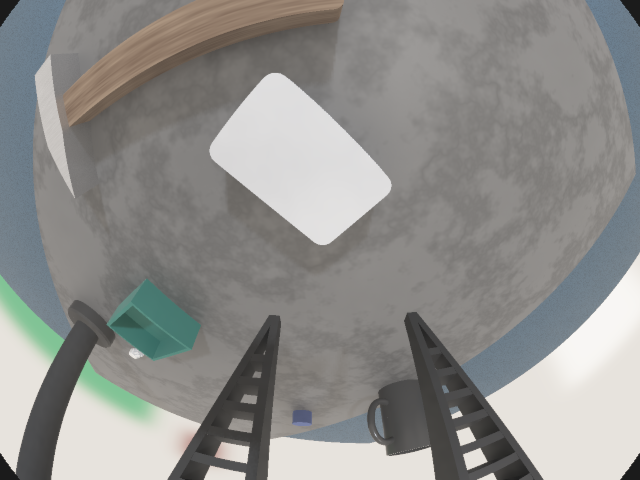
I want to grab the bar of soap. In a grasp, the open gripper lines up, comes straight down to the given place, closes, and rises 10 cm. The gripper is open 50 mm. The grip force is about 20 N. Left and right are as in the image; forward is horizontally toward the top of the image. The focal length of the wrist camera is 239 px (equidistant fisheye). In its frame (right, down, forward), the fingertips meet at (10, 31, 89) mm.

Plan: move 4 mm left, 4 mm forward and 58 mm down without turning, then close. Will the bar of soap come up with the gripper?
No
